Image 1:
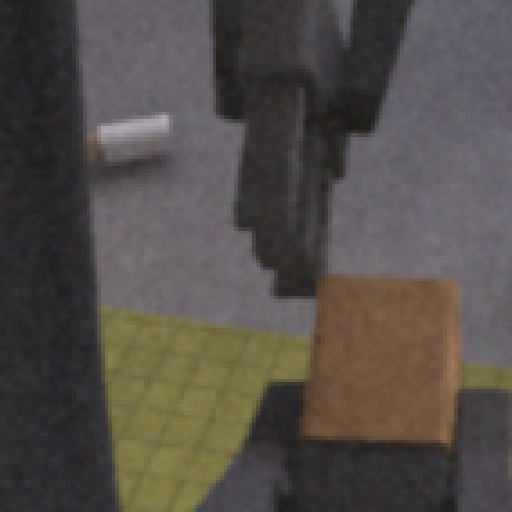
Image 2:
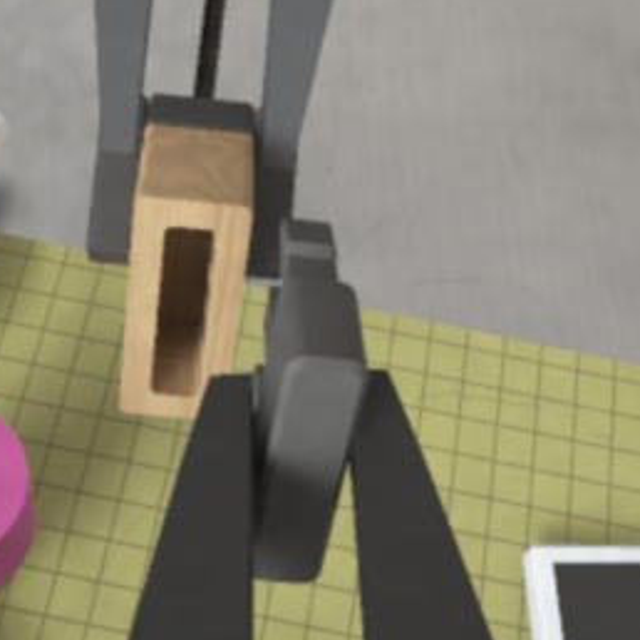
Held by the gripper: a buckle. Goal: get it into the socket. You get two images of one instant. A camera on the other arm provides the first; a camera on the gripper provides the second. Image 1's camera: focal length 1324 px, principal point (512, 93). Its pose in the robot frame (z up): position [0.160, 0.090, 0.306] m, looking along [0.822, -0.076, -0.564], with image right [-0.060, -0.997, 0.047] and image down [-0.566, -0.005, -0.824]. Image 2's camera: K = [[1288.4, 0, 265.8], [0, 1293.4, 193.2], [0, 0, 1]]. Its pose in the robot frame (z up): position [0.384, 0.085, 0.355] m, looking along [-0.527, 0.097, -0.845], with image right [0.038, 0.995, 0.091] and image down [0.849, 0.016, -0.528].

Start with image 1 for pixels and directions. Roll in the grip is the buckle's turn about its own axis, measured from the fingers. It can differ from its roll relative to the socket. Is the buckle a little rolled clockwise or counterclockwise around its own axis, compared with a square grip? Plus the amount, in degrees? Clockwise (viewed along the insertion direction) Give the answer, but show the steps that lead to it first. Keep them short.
Across its leading end, its midline runs from (255, 263) to (308, 263)
Square in the fingers, that would run from (254, 261) to (308, 265)
So it's rolled about 11° clockwise
Answer: 11 degrees clockwise
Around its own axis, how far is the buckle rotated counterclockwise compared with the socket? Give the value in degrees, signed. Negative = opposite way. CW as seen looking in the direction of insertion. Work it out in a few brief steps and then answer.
Across its leading end, its midline runs from (255, 263) to (308, 263)
Matched to the socket, that would run from (255, 262) to (308, 263)
So it's rolled about 2° clockwise
Answer: -2
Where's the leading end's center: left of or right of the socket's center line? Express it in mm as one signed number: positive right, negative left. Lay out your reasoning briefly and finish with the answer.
Leading end at (281, 263), socket at (398, 339)
Gap along the axis ≈ 6.6 mm
Pushed straight in, it lands at (275, 309)
Its miss has a component of 125.2 px left
Scale that way ≈ 7.4 px/mm
Offset = 125.2 / 7.4 = 16.9 mm
Answer: -16.9
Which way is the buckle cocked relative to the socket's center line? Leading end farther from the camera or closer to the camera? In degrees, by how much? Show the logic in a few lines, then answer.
Leading end at (281, 263)
30 mm back along its center line: (301, 69)
If it were straight, that would be at (307, 76)
The difference has a component of 6.8 px closer to the camera
At about 3.59 px/mm, that's 6.8 / 3.59 = 1.9 mm
Its rear end leans asin(1.9 / 30) = 4° that way, so its leading end points farther from the camera
Answer: 4 degrees farther
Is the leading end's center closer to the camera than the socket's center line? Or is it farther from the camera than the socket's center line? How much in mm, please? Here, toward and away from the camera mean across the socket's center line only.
7.3 mm closer
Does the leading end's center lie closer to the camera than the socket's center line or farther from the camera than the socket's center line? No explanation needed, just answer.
closer
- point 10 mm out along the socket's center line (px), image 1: (403, 273)
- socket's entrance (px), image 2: (182, 315)
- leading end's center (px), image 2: (290, 304)
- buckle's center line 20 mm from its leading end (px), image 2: (296, 389)
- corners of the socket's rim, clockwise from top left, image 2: (164, 225), (218, 230), (198, 398), (149, 393)
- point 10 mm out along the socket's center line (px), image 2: (178, 357)
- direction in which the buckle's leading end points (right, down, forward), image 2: [-0.03, -0.50, 0.86]
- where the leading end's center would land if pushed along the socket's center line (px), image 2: (289, 277)
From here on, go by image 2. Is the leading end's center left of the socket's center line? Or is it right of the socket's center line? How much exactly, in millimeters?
16.5 mm right
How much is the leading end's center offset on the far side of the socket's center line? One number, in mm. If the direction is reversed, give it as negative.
-8.2
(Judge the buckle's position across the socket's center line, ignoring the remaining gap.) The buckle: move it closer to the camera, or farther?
Farther
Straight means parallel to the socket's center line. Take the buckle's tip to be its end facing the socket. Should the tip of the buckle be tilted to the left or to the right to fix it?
The tip should be tilted to the right.
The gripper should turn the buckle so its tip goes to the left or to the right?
So the tip goes to the right.
